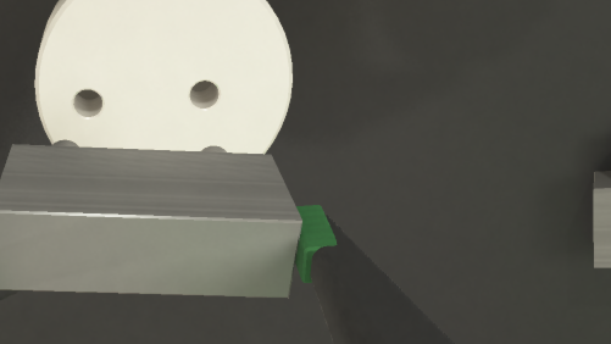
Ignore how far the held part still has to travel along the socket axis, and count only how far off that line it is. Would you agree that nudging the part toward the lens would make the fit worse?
Yes

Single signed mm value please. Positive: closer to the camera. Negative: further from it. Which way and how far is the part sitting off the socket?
6

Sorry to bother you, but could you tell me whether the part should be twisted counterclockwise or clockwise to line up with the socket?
Counterclockwise

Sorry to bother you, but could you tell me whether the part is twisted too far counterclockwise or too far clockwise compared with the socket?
Clockwise

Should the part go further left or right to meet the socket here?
right

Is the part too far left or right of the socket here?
left

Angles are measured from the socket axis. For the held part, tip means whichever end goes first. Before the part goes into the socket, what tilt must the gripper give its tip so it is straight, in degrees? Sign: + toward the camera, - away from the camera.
+4°

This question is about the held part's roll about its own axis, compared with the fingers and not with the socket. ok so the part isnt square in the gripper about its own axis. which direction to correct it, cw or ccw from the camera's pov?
ccw
